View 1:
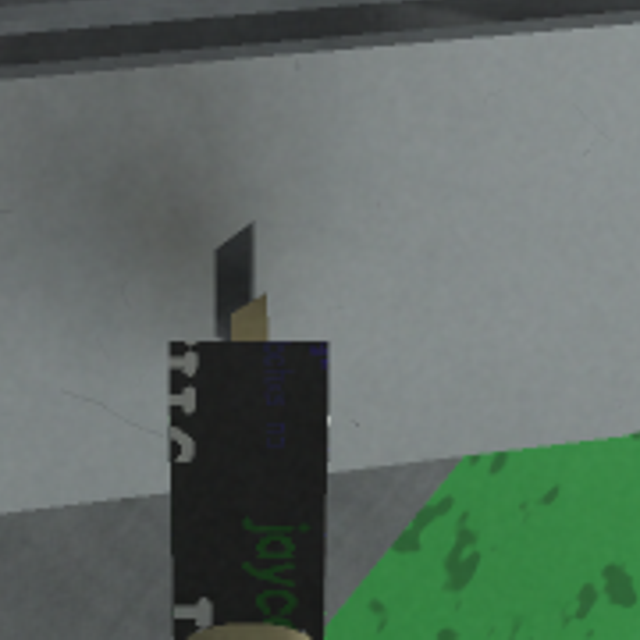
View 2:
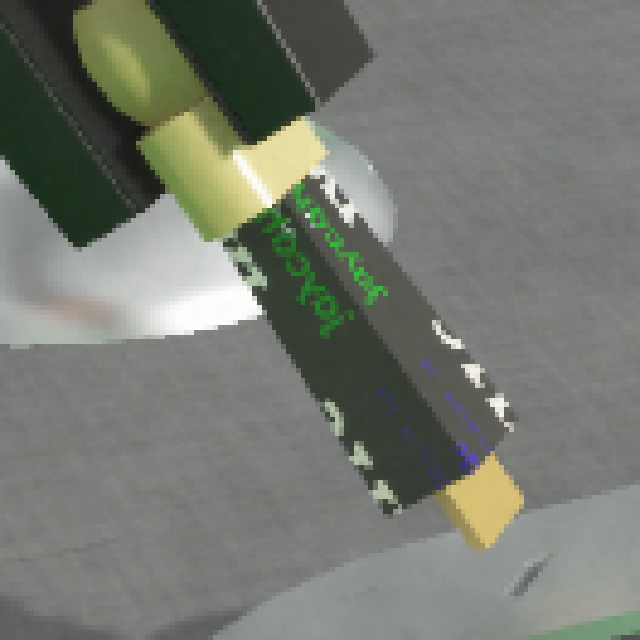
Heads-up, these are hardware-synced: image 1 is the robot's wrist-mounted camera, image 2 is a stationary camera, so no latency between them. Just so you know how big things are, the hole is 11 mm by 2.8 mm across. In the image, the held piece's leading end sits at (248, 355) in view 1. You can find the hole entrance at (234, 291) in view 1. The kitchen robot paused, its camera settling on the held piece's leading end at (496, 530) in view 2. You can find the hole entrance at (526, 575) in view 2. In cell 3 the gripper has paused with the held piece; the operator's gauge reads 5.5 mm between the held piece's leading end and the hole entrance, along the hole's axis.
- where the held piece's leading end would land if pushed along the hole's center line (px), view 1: (234, 311)
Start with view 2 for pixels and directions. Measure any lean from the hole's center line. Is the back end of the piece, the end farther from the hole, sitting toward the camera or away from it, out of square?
Away from it
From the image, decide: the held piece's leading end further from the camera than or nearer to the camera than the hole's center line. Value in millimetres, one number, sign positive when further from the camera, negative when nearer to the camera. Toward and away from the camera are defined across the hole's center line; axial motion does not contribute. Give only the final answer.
-1.4
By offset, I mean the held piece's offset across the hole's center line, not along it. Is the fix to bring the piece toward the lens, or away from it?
Away from the lens, 1.4 mm.
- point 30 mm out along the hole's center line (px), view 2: (392, 277)
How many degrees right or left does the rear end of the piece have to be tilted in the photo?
10° right.
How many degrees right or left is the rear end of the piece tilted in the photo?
10° left.
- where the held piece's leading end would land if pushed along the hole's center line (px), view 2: (520, 583)
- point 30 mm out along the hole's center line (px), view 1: (330, 568)
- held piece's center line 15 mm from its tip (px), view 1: (248, 497)
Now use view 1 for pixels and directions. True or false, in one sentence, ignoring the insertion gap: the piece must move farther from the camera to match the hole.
False, it must not move farther from the camera.
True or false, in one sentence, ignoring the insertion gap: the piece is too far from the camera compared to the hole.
True, it is too far from the camera.
